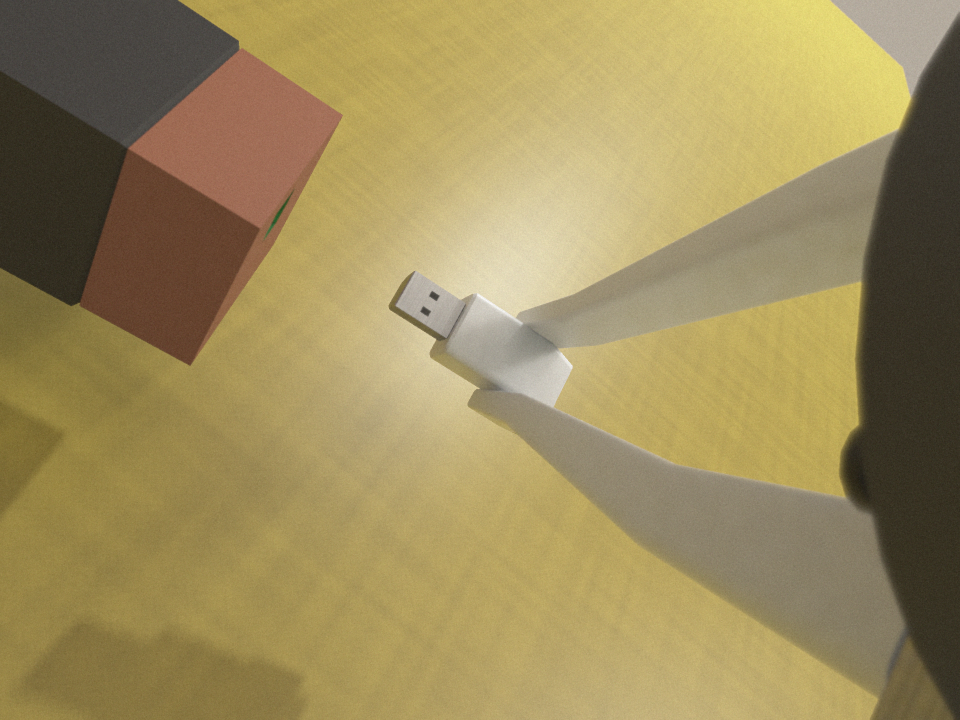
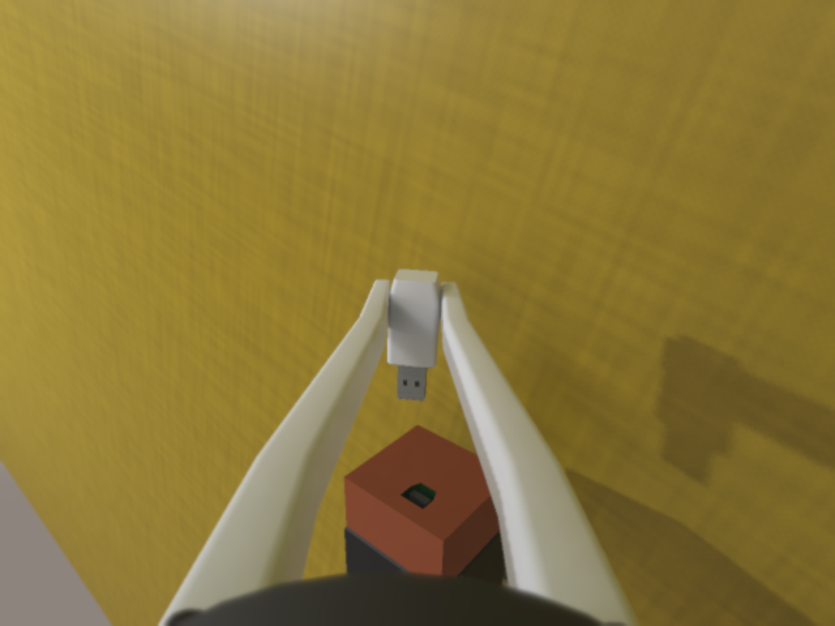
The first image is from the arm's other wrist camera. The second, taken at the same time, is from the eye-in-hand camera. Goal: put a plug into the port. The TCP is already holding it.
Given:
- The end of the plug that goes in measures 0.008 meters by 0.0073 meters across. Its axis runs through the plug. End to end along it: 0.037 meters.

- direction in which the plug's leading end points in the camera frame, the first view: [-0.82, -0.51, -0.26]
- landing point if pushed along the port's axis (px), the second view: (411, 460)

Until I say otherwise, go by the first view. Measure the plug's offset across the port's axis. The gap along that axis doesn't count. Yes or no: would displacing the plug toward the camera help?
Yes
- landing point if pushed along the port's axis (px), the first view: (282, 219)
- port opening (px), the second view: (420, 494)
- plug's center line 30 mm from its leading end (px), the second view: (415, 300)
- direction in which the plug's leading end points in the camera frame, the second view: [-0.03, 0.91, 0.41]
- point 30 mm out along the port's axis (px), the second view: (422, 408)

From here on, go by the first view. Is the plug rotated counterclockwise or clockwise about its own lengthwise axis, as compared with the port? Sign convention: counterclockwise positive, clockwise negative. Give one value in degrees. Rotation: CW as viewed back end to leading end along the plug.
+33

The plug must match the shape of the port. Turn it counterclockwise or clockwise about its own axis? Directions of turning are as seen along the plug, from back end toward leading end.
clockwise
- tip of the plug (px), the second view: (412, 393)

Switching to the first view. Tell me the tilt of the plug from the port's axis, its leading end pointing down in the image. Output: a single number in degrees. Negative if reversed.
-1
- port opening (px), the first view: (277, 216)
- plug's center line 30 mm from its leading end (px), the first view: (524, 371)
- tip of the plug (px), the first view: (399, 291)
